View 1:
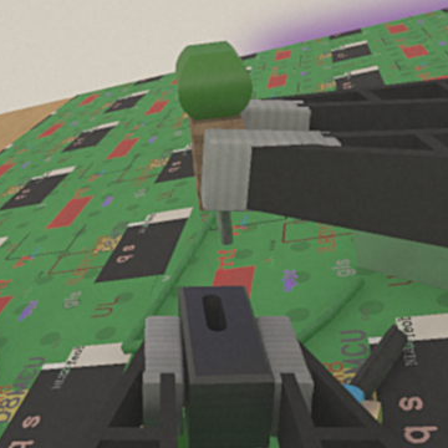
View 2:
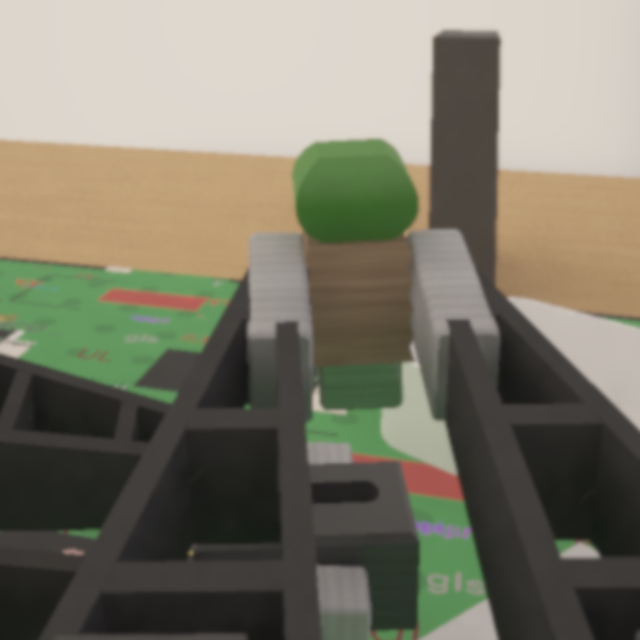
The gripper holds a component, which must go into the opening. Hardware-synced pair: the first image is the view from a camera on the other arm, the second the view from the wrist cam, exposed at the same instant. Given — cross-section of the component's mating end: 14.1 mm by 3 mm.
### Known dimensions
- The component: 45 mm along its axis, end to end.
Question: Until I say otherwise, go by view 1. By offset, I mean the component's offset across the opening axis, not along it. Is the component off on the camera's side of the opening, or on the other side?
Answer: the other side
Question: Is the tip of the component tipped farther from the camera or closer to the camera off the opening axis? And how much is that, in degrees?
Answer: Farther, 3 degrees
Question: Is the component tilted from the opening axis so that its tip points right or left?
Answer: Right
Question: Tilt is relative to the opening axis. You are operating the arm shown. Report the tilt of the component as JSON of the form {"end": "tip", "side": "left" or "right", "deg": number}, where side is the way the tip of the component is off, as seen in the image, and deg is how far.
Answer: {"end": "tip", "side": "right", "deg": 7}
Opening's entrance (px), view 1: (214, 312)
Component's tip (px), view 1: (224, 231)
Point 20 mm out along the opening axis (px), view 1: (217, 240)
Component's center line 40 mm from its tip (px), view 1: (210, 69)
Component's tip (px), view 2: (361, 404)
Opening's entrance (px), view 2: (333, 492)
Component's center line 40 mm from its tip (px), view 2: (351, 175)
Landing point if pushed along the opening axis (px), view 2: (360, 502)
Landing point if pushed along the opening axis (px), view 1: (221, 302)
